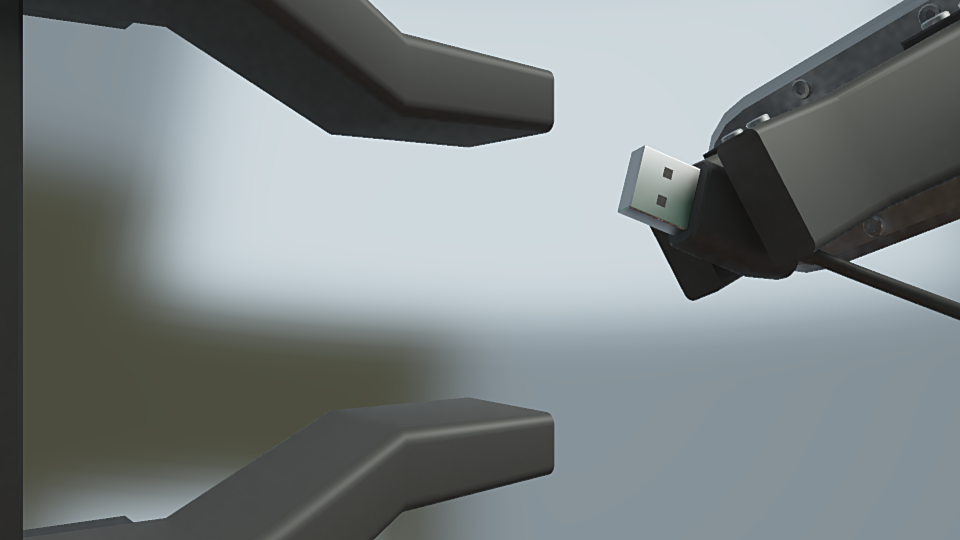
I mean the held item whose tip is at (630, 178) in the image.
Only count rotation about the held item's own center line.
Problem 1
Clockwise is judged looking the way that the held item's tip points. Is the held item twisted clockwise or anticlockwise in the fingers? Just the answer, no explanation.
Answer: Anticlockwise
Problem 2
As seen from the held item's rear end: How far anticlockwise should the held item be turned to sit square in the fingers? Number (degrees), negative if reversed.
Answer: -14
